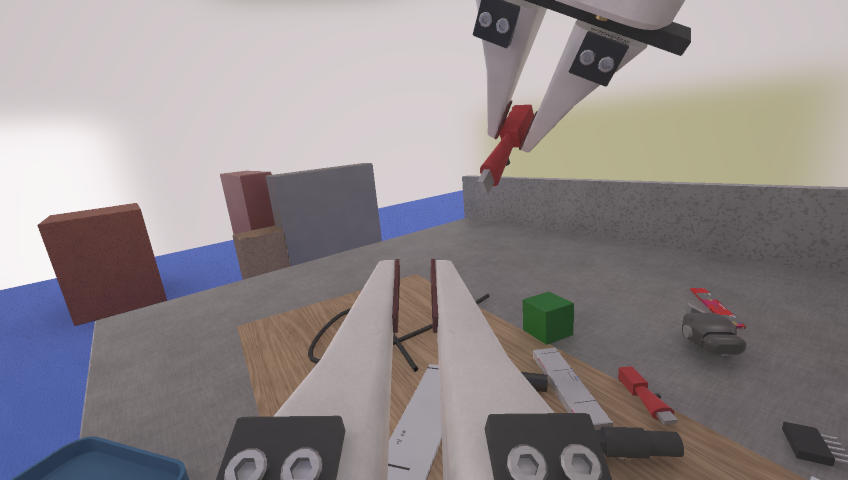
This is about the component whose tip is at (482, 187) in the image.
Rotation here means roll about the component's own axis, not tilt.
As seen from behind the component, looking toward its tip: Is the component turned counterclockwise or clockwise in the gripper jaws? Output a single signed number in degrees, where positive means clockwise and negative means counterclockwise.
28

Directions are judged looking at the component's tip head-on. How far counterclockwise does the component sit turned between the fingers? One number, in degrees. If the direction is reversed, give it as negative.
28

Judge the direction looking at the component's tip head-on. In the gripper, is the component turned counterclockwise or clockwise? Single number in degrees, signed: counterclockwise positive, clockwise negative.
28

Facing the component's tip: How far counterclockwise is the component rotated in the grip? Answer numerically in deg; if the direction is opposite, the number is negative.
28
